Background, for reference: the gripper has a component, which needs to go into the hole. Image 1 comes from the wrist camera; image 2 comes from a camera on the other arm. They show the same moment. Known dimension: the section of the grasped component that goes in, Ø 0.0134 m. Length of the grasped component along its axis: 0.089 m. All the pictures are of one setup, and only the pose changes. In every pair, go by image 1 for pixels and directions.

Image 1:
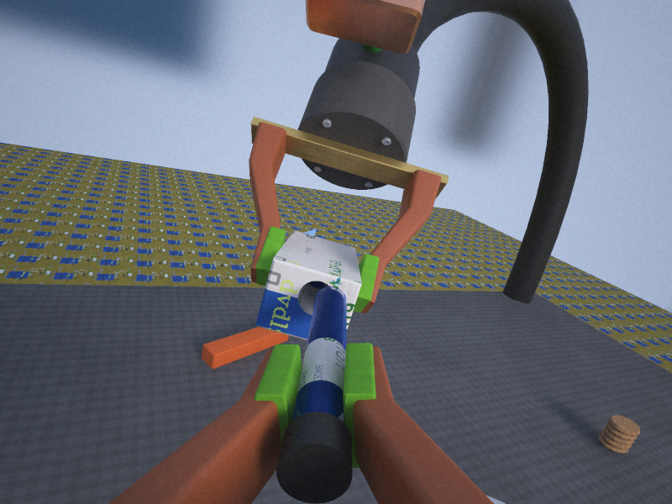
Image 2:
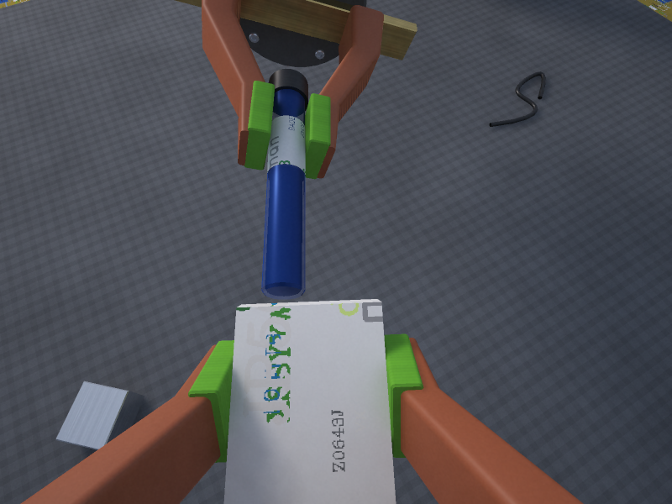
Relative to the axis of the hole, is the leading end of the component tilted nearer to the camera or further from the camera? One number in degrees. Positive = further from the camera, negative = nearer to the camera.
-5
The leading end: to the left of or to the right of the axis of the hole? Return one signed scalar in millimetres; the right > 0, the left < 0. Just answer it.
6
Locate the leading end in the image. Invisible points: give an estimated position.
[330, 299]

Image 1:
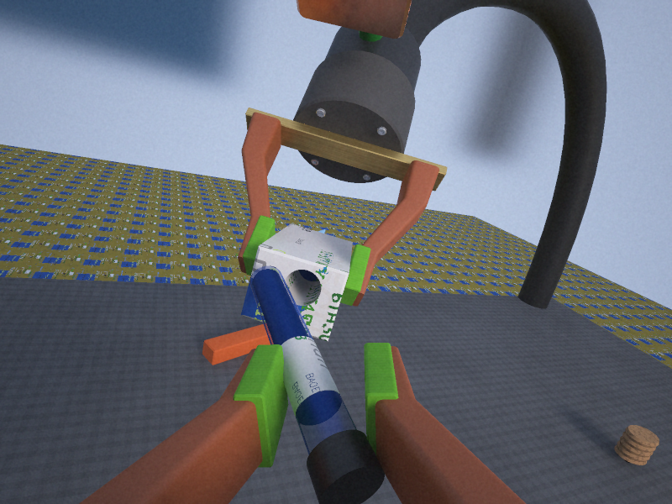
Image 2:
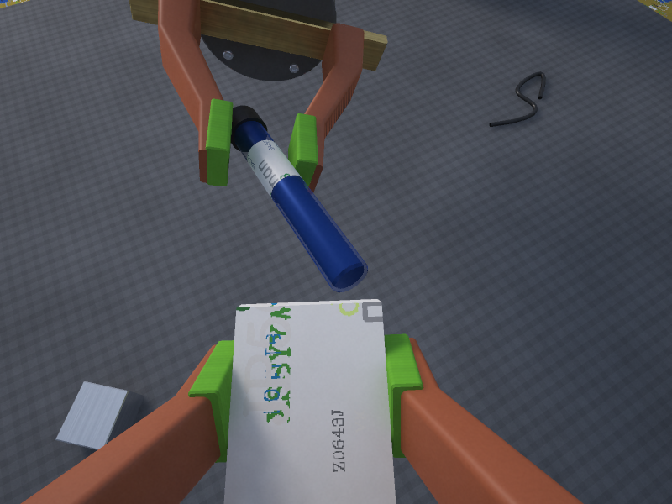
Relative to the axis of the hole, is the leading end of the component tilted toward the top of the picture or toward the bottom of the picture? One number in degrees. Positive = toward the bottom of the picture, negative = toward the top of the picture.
-19
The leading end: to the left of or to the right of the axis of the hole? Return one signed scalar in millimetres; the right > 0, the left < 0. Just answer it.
-14
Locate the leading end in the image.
[265, 278]
